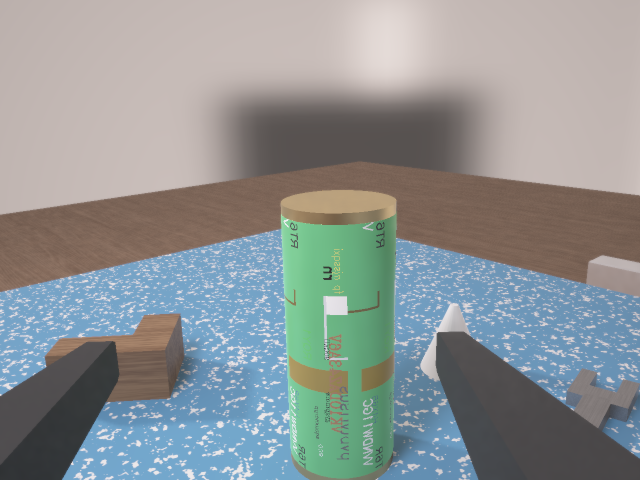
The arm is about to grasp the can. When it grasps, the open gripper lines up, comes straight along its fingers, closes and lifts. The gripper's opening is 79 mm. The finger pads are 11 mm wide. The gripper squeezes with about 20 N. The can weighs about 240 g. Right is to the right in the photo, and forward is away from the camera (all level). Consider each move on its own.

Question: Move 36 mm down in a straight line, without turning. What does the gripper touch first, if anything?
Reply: Nothing

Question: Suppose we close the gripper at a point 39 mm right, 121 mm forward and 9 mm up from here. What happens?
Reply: A finger hits the can on the way in.

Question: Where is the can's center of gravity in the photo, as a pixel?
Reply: (340, 334)

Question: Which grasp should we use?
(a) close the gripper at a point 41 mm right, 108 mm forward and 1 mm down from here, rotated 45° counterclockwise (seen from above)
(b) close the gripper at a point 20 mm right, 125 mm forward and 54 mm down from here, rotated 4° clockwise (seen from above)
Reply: (b)

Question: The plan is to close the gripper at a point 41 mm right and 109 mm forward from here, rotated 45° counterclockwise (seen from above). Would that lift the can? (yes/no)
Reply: no

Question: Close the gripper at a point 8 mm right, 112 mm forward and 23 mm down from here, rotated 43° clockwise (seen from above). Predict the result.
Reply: It slips out as the fingers close.
